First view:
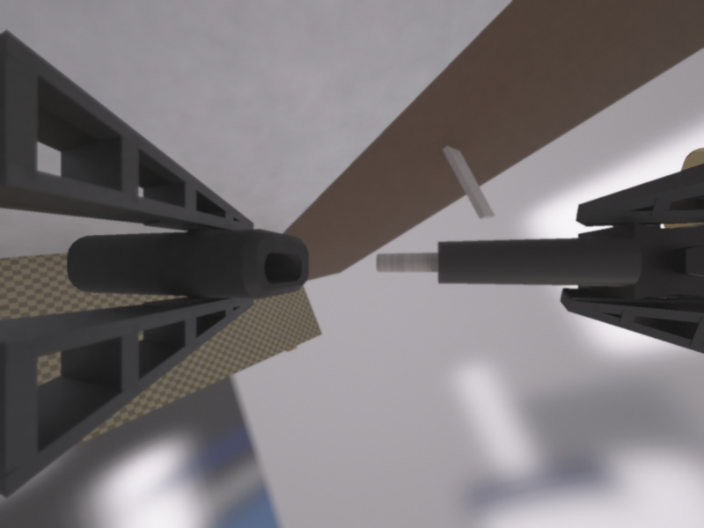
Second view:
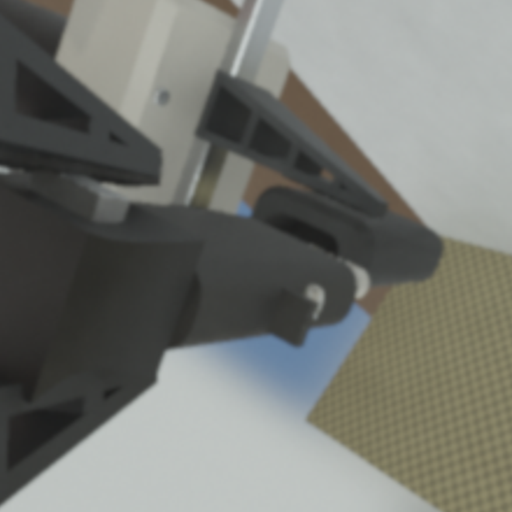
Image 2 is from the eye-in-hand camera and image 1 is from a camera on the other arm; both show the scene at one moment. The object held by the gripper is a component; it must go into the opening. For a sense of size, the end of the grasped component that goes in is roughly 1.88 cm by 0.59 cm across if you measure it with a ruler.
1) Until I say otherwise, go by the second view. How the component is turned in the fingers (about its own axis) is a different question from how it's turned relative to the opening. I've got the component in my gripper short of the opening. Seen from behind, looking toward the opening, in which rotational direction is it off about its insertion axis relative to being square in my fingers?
Clockwise

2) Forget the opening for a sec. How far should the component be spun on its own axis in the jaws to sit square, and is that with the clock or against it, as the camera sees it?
22 degrees against the clock

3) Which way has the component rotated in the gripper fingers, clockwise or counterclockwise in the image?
Clockwise

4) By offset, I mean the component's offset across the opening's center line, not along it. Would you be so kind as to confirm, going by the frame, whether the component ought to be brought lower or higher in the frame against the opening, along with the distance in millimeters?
Higher, 6.6 mm

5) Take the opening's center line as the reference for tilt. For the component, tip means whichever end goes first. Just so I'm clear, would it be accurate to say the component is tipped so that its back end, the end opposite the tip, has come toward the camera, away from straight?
No

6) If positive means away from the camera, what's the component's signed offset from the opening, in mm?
-19.5 mm

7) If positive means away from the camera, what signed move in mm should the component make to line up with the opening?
+19.5 mm

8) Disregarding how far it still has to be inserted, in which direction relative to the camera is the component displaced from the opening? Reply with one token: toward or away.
toward
